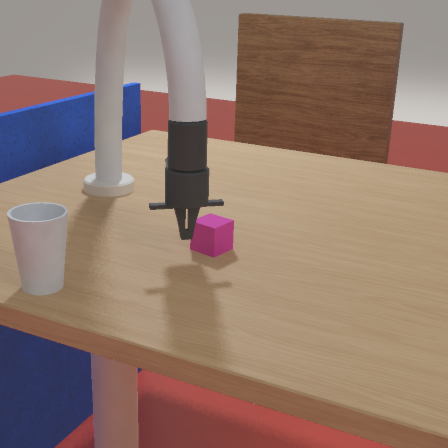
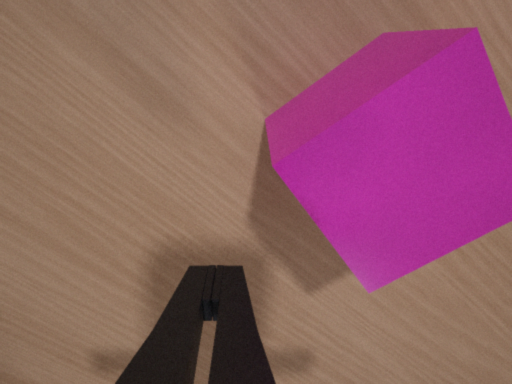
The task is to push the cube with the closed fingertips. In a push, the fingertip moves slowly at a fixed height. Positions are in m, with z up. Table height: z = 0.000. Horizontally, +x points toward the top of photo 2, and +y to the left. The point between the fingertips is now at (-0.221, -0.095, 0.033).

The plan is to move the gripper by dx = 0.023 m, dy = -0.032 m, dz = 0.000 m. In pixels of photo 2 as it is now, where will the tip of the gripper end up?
(333, 203)

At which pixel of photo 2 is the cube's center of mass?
(376, 153)

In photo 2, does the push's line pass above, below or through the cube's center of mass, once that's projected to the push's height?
Through it

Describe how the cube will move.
It slides along with almost no turn.
